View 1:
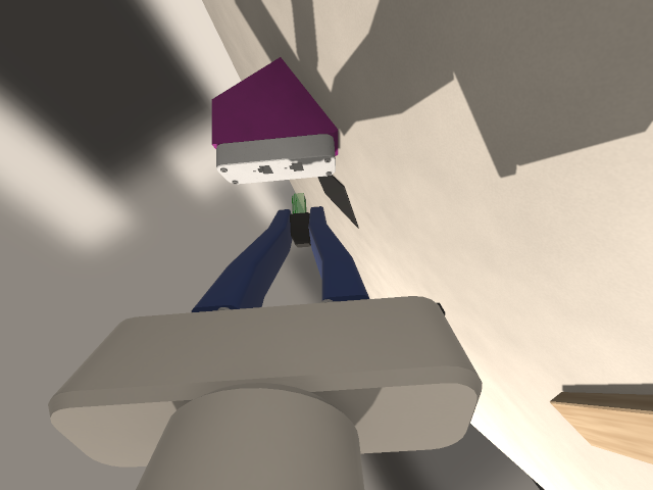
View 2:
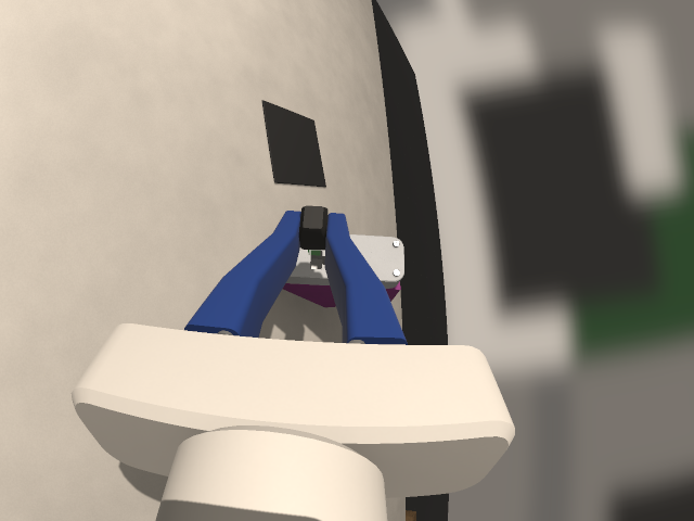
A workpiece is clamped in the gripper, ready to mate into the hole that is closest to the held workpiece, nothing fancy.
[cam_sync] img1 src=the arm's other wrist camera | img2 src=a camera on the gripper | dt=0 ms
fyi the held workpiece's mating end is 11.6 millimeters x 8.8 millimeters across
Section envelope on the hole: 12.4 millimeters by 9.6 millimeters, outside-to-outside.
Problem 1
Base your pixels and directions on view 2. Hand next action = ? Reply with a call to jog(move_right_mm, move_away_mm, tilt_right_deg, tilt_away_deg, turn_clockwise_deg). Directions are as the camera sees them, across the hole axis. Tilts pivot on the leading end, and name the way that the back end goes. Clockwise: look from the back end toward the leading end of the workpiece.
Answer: jog(0.3, -0.2, 0, 0, 0)
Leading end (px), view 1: [300, 196]
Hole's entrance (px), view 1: [297, 166]
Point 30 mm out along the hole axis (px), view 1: [300, 207]
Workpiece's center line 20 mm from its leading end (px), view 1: [301, 223]
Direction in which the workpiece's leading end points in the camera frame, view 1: [-0.08, -0.98, 0.19]
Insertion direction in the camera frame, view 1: [-0.08, -0.98, 0.19]
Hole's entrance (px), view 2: [316, 259]
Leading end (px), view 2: [315, 245]
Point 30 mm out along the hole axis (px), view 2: [315, 240]
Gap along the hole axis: 22 mm
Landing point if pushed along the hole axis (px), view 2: [315, 259]
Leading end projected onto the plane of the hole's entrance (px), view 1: [298, 167]
